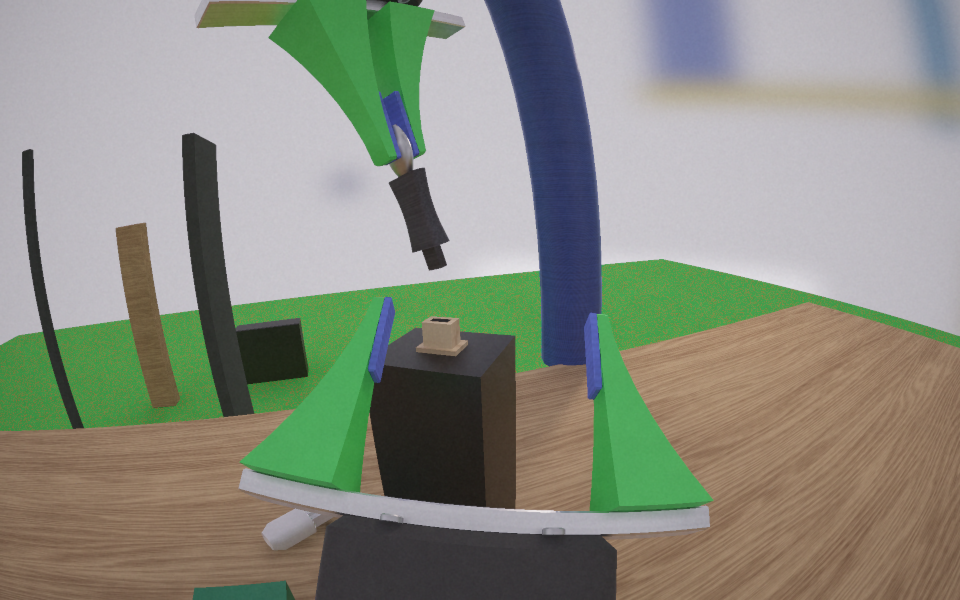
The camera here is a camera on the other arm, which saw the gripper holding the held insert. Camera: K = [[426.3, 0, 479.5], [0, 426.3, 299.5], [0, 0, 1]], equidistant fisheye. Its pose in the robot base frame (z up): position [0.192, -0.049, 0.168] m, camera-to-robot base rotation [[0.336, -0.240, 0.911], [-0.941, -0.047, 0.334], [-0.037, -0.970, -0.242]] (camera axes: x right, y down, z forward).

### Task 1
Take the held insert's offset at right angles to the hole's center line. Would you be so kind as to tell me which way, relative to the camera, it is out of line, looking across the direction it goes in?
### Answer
Away from the camera
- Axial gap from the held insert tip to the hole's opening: 17.5 mm
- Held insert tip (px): (438, 268)
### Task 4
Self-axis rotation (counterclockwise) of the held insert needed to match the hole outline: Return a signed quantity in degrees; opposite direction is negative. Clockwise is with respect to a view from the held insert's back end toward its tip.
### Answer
+21
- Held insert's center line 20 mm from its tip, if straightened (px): (434, 208)
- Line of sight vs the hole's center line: 74°
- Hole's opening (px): (440, 320)
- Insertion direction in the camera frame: [0.04, 0.97, 0.24]
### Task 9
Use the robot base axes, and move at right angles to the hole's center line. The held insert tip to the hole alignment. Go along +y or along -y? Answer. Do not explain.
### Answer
-y
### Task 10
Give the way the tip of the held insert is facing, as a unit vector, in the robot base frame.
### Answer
[0.07, -0.27, -0.96]
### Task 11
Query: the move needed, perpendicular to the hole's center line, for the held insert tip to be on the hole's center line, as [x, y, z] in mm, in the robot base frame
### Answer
[-2.1, -0.8, 0.0]
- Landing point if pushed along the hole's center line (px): (441, 318)
